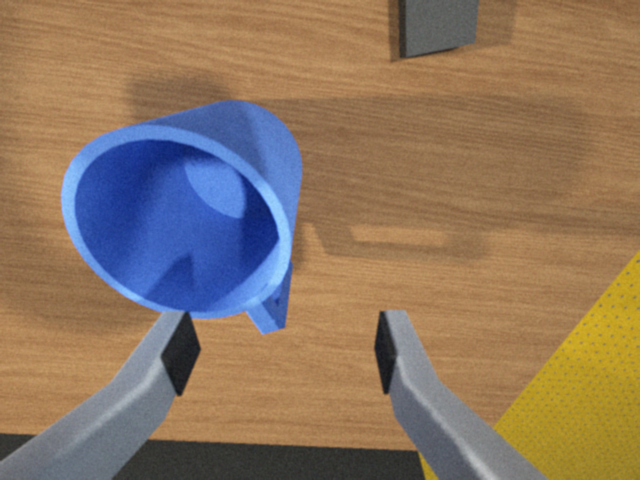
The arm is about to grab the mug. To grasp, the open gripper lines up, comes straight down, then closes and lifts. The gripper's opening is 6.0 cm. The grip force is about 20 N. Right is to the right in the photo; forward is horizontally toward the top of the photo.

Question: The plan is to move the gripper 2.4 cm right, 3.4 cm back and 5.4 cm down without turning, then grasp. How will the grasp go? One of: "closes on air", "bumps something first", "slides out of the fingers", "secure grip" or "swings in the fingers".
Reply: bumps something first
